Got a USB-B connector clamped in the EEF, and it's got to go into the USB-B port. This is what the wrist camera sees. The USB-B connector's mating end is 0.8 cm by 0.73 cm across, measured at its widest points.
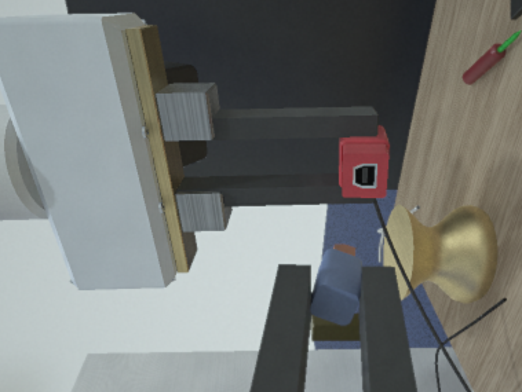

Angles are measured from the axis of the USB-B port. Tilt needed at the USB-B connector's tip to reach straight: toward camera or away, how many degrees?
Toward, 9°
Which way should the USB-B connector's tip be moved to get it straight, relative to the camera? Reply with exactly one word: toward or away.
toward
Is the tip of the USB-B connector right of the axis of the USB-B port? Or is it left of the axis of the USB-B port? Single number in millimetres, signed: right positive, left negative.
-10.3
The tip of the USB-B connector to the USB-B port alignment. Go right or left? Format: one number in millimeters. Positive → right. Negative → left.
10.3
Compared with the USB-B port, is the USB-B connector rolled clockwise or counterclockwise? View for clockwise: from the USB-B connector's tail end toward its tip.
Clockwise
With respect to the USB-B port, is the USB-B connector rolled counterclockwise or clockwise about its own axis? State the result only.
Clockwise
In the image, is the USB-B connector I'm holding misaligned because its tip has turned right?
Yes
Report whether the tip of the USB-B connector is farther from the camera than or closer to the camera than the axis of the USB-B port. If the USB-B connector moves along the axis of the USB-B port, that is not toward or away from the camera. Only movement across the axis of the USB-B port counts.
Farther
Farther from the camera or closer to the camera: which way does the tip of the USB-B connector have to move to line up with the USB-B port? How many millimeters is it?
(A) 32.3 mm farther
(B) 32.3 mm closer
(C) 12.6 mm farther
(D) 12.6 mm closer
D
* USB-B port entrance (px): (364, 176)
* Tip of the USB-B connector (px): (342, 254)
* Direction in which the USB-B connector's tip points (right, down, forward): [0.10, -0.39, 0.91]
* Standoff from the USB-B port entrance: 42.3 mm
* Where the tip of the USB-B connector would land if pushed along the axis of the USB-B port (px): (342, 205)
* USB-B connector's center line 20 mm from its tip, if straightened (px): (342, 285)
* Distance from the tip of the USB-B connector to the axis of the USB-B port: 16.3 mm
